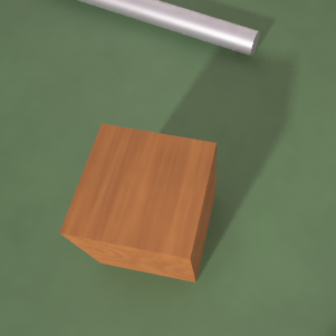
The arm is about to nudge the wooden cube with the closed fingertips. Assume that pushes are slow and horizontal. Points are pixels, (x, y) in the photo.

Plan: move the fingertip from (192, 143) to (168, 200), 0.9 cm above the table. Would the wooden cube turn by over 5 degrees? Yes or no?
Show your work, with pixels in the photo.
In the photo, it goes mostly down.
The center of mass is at (152, 209). Projected to the push's height, it's at (158, 221).
The push's line passes through the center of mass.
Pushing down, through the center of mass, slides it with almost no turn.
Answer: No
